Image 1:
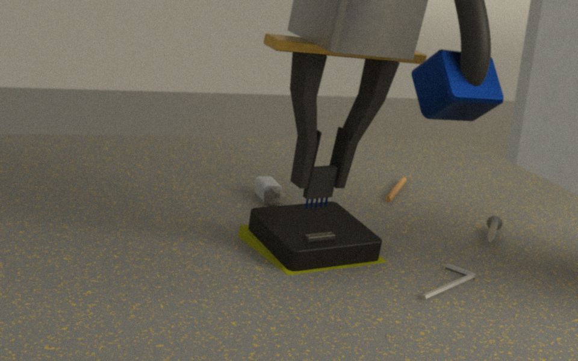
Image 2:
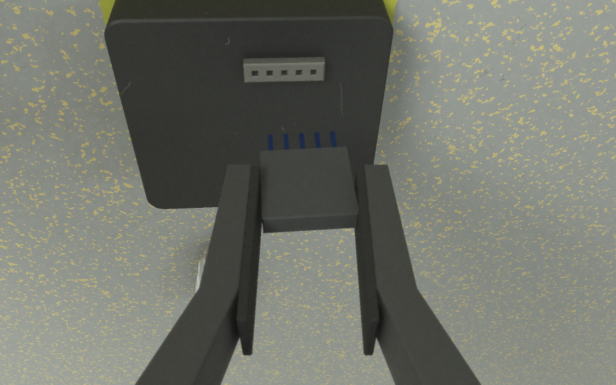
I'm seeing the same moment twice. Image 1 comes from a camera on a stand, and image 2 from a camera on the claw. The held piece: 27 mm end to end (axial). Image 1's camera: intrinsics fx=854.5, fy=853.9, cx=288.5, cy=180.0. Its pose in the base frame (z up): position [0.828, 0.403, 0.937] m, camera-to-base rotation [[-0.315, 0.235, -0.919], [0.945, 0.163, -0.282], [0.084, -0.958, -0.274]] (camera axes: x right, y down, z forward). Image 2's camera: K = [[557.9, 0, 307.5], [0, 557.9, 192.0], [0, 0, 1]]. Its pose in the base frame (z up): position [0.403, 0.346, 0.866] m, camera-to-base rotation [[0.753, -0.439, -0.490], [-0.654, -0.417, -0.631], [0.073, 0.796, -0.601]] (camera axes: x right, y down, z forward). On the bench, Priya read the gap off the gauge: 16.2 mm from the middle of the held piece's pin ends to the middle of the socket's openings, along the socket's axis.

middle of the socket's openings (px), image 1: (320, 234)
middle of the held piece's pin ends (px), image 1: (315, 207)
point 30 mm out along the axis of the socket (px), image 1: (328, 190)
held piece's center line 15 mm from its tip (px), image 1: (319, 184)
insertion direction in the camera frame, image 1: [-0.14, 0.92, 0.37]
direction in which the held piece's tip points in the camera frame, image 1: [-0.14, 0.92, 0.37]
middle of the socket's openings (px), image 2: (284, 73)
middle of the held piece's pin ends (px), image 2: (301, 134)
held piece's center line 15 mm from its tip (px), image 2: (306, 181)
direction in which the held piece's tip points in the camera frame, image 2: [-0.08, -0.72, 0.69]
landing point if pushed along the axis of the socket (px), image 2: (296, 92)
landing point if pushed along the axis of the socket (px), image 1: (311, 231)

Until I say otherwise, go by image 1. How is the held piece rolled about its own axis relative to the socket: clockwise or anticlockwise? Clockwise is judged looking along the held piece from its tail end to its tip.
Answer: anticlockwise

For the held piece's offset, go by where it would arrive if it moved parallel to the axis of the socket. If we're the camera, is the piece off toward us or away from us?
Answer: away from us

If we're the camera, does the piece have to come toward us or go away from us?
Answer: toward us

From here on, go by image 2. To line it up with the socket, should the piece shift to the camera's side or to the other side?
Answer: the camera's side
